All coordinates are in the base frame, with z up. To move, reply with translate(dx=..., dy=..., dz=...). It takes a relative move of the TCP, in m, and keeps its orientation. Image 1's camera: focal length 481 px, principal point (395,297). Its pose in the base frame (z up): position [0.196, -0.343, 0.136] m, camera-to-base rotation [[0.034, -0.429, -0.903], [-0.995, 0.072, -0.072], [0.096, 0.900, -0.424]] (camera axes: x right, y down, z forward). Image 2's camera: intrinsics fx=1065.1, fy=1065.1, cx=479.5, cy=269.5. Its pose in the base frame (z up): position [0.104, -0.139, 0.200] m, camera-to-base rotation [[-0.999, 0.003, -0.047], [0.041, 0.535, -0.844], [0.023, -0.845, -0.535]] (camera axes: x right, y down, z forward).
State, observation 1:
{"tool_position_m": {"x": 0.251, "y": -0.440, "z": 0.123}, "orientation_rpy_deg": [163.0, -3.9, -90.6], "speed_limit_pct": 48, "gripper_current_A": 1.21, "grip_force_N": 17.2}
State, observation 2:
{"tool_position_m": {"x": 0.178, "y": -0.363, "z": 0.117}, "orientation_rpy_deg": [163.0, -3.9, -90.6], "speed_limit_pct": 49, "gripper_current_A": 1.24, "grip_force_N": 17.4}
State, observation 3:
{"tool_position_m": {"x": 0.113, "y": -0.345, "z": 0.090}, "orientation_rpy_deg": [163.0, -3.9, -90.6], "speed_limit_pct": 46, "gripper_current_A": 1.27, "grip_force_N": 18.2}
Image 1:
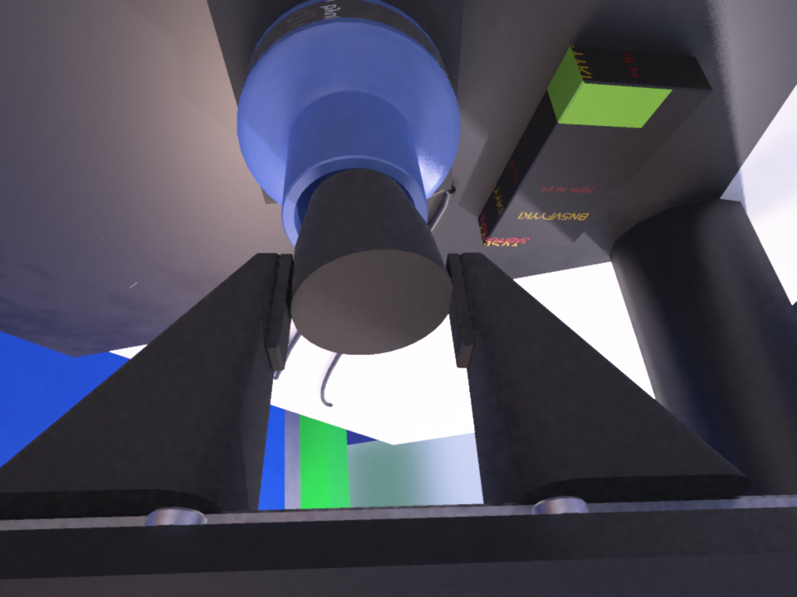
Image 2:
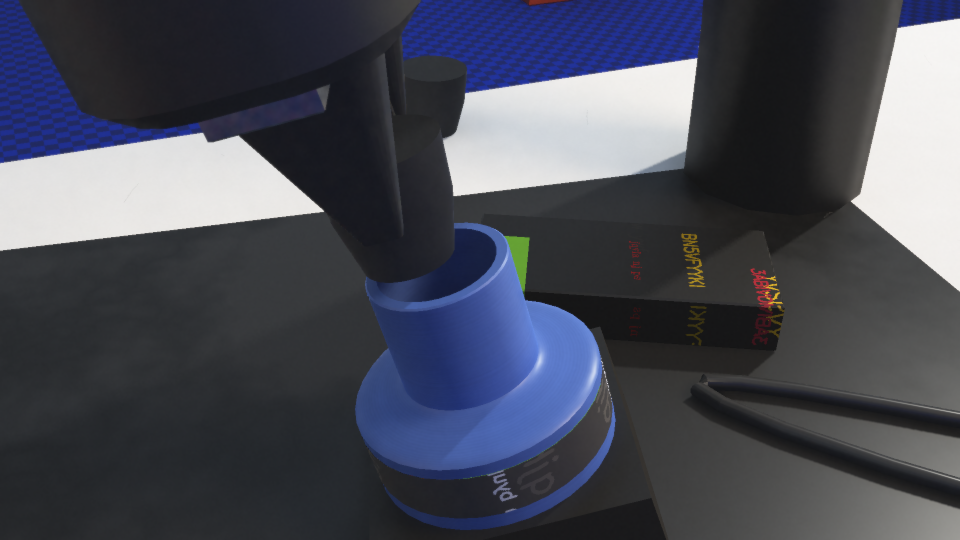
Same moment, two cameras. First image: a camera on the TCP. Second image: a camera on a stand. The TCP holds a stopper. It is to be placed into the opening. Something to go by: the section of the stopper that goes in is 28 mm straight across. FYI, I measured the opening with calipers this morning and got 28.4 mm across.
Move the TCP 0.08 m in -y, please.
translate(dx=0.000, dy=-0.080, dz=0.000)

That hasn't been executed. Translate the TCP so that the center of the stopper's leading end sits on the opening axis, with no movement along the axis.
translate(dx=-0.005, dy=0.001, dz=0.002)

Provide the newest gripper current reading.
1.27 A
